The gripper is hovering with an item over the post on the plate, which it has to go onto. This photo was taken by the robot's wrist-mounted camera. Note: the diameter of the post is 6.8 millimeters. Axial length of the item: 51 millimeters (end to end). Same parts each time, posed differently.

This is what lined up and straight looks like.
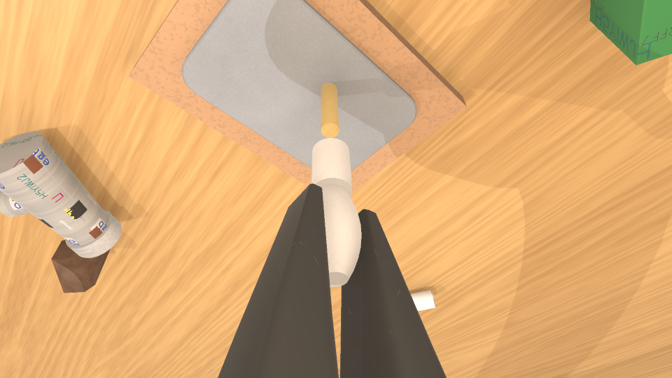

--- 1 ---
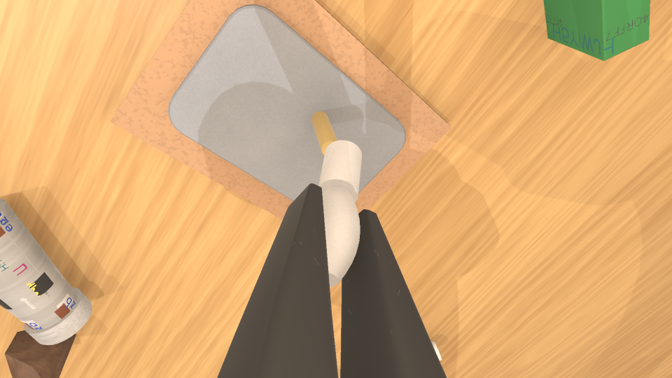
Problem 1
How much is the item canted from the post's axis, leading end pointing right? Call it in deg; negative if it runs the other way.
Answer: +19
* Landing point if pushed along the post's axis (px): (340, 146)
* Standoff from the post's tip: 5.6 mm

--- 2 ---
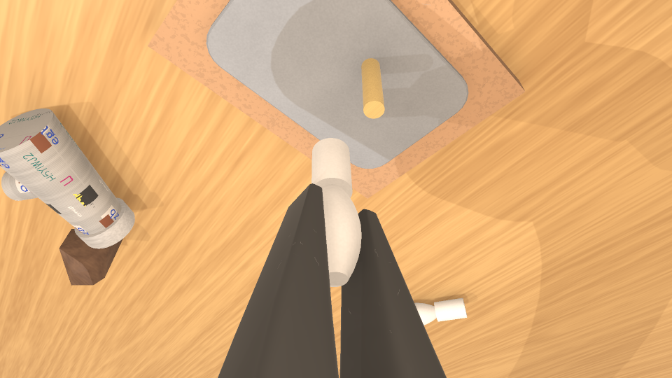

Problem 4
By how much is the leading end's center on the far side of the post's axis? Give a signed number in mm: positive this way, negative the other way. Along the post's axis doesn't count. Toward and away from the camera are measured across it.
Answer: +16.8

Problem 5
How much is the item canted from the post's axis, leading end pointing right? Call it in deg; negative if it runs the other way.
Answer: -3
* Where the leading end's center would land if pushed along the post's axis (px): (330, 151)
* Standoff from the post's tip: 0.4 mm

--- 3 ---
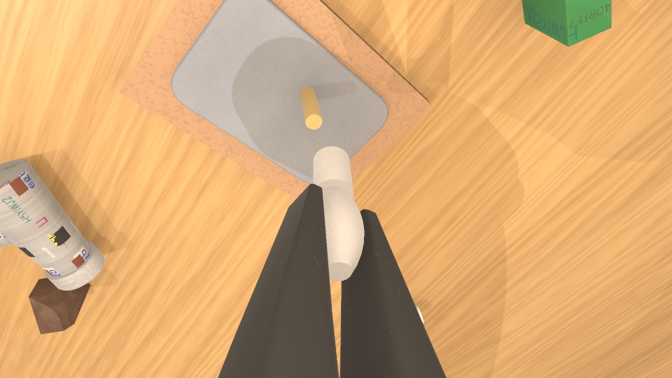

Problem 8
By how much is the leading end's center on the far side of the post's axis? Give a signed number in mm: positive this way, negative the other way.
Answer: +2.7

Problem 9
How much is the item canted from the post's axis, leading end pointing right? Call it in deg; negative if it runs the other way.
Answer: +6
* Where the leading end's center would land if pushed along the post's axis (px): (322, 126)
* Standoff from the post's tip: 26.7 mm

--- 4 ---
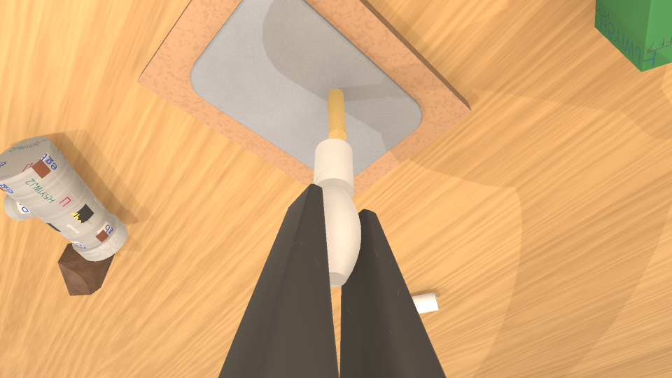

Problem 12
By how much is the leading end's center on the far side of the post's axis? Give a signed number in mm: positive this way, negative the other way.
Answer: -2.1

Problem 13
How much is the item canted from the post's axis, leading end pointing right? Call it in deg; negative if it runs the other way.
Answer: +2
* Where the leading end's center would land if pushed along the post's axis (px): (333, 132)
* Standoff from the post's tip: 11.4 mm

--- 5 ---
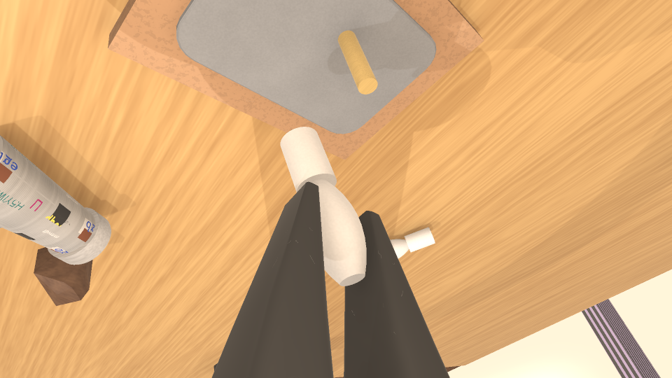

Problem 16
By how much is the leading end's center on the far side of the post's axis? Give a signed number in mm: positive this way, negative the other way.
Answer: +4.5

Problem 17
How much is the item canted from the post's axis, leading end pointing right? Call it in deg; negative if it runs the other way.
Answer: -4
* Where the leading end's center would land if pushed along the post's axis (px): (294, 123)
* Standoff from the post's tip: 7.9 mm

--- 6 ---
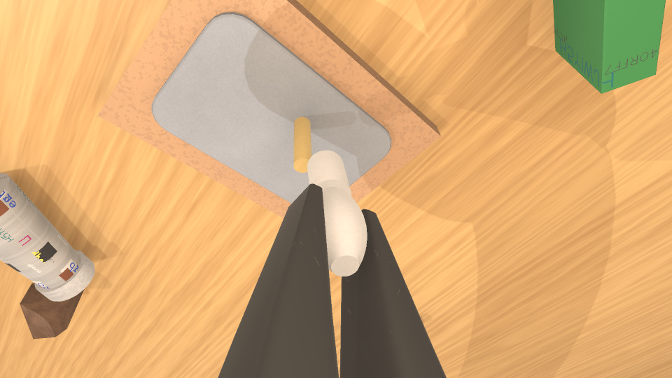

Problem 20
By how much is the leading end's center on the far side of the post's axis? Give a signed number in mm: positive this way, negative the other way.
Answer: -1.7

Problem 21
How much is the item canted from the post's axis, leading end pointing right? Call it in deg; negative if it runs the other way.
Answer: -3
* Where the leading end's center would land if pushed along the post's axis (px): (324, 161)
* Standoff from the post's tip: 2.9 mm

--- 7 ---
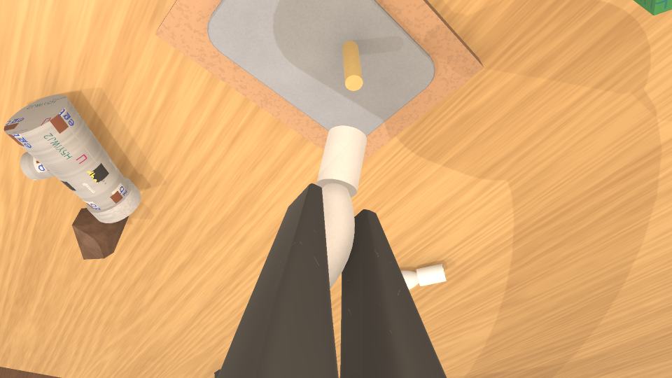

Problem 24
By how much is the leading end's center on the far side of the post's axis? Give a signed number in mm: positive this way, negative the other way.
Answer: +1.4

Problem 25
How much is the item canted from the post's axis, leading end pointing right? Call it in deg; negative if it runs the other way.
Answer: +14
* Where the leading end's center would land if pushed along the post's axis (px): (343, 87)
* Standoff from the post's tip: 29.6 mm
